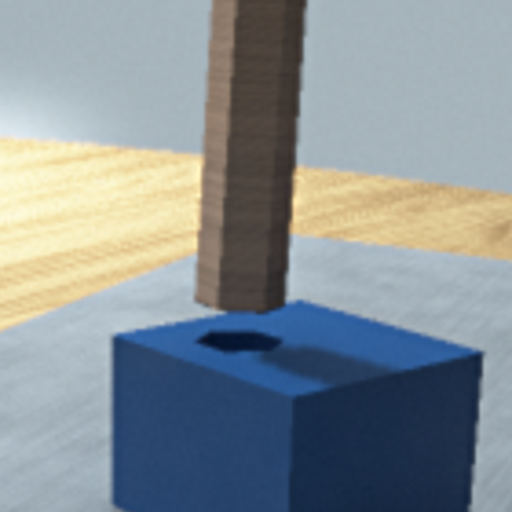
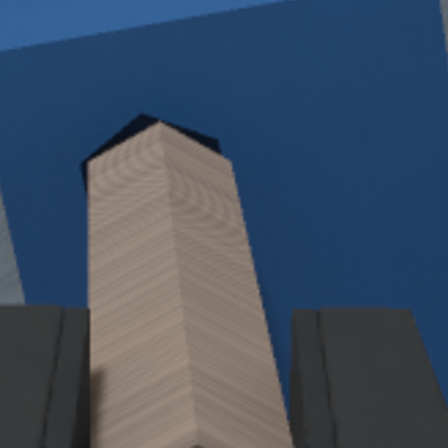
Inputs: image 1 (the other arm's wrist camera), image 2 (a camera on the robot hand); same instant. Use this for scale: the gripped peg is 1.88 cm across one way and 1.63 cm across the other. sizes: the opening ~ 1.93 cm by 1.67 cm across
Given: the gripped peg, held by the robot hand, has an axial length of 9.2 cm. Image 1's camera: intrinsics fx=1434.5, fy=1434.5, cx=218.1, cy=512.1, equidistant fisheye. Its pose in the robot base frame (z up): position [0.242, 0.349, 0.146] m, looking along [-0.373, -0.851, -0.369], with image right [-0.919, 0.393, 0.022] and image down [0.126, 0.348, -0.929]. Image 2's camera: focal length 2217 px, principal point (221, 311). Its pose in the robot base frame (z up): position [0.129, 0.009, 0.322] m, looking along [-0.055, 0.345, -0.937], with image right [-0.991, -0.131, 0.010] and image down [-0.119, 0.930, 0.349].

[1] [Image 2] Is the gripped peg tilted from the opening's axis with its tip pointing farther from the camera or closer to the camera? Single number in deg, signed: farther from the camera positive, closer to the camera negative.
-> 0.6
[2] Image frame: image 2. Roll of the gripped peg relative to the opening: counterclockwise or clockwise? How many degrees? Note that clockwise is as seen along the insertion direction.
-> 10.8 degrees clockwise
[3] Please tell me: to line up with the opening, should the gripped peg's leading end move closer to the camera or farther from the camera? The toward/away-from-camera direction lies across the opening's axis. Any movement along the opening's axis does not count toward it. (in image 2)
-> farther
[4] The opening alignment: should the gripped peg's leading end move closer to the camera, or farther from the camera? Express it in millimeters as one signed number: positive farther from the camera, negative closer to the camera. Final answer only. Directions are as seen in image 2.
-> 1
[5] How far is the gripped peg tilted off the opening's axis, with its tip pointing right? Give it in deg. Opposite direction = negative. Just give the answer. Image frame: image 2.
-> -2.7
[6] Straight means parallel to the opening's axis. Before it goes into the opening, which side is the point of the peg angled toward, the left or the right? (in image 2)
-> It's angled toward the left.
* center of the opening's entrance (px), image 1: (239, 341)
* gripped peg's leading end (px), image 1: (239, 304)
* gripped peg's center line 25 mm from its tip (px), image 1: (247, 184)
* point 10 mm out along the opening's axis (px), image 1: (241, 293)
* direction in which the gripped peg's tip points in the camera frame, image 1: [-0.06, 0.94, 0.34]
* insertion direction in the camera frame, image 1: [-0.02, 0.93, 0.37]
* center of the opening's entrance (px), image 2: (156, 190)
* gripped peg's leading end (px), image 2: (159, 199)
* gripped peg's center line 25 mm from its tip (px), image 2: (166, 269)
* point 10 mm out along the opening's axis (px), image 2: (154, 216)
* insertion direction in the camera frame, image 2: [-0.01, -0.35, 0.94]
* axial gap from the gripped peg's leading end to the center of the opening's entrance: 7 mm
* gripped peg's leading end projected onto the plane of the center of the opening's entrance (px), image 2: (160, 180)
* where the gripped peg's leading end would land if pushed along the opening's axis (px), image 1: (238, 339)
